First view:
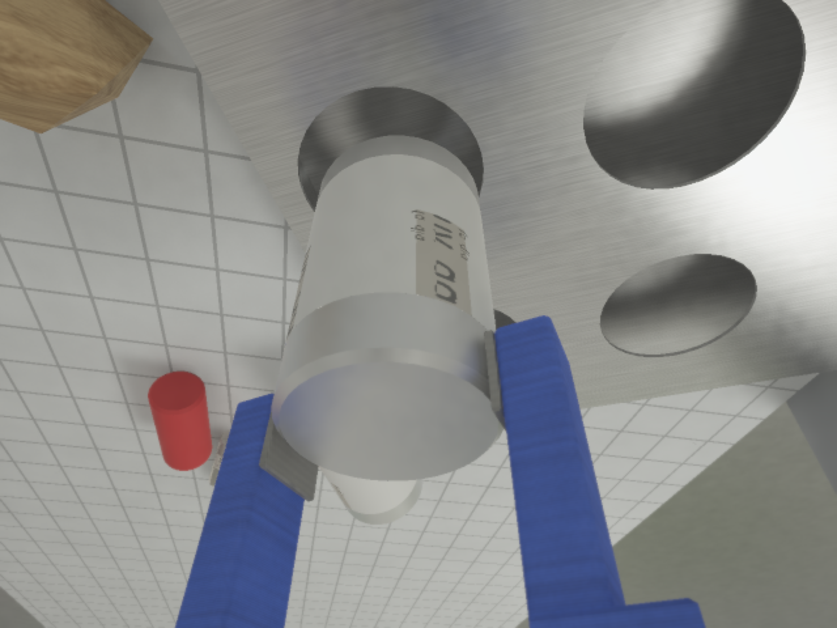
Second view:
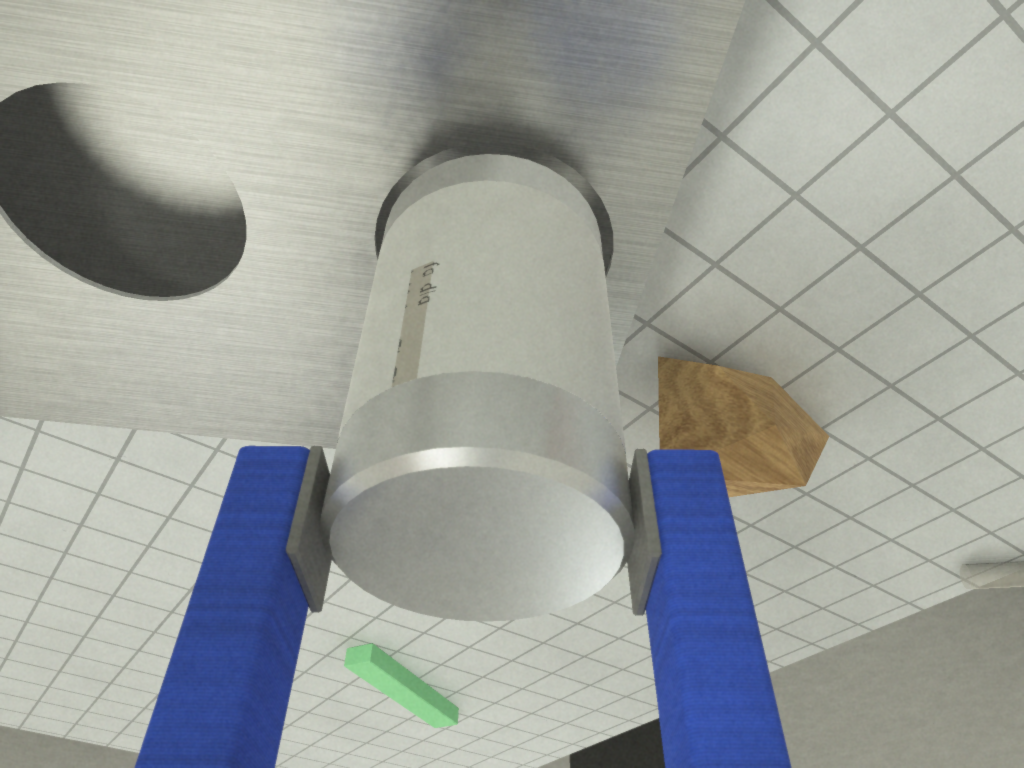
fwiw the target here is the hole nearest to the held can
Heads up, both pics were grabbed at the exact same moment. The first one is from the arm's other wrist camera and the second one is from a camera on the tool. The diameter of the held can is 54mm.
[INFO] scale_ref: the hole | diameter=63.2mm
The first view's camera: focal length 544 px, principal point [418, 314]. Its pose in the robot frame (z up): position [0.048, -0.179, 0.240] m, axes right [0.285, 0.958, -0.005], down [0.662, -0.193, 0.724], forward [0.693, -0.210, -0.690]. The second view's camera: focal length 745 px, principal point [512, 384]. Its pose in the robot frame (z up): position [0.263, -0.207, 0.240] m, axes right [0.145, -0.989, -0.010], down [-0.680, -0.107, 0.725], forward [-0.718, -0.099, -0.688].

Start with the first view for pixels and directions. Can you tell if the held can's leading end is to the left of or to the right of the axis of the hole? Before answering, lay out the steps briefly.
Leading end at [399, 205], hole at [391, 178]
Gap along the axis ≈ 7.3 mm
Pushed straight in, it lands at [399, 193]
Its miss has a component of 9.8 px right
Scale that way ≈ 2.9 px/mm
Offset = 9.8 / 2.9 = 3.4 mm
Final answer: right
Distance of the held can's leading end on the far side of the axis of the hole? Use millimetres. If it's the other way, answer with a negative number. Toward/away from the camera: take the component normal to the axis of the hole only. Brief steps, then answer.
The first view: leading end at [399, 205], hole at [391, 178]
The second view: leading end at [493, 247], hole at [494, 252]
Let g be the gap along the axis, d the offset away from the first view's camera, and s the offset to the right in the first view
s ≈ 3.4 mm
In the first view it looks 8.9 mm out along the axis: 0.54 g + 0.84 d - 0.01 s = 8.9
In the second view it looks -1.2 mm out along the axis: 0.59 g - 0.72 d - 0.36 s = -1.2
Solving: g = 7.3 mm, d = 5.9 mm
Final answer: 5.9
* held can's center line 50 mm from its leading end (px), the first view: [394, 311]
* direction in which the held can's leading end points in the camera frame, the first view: [0.00, -0.72, 0.69]
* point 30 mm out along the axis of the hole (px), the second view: [491, 328]
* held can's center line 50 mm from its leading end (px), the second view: [485, 392]
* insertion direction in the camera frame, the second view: [0.01, -0.73, 0.69]
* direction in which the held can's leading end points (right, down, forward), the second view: [0.01, -0.73, 0.69]
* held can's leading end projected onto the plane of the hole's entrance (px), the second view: [493, 230]
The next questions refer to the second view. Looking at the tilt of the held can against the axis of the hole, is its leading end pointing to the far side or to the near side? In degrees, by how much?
0 degrees
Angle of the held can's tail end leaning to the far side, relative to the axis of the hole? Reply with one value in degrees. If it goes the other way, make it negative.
0
